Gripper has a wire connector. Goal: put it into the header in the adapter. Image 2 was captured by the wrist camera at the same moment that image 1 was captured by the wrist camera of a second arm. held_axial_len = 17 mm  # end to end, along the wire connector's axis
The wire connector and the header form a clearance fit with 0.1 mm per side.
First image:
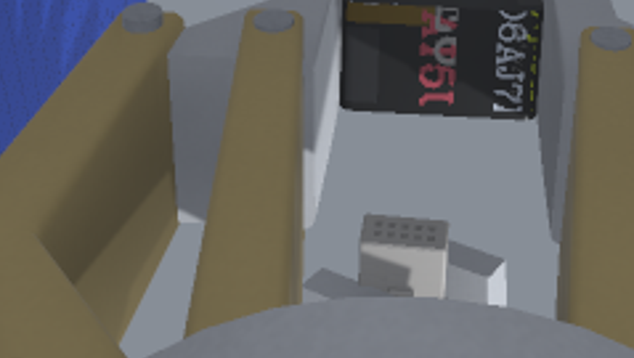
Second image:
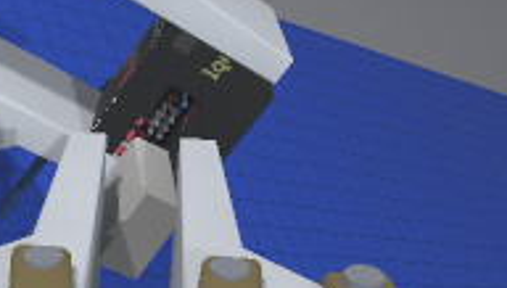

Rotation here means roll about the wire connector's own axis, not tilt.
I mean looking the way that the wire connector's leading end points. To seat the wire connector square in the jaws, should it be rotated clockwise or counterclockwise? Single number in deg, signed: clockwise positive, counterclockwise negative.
-29

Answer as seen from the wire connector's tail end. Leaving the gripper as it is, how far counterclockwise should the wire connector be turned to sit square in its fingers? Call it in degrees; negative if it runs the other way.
29

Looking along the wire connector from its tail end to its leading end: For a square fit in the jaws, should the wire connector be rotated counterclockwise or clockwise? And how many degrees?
29 deg counterclockwise

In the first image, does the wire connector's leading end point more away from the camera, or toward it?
Toward
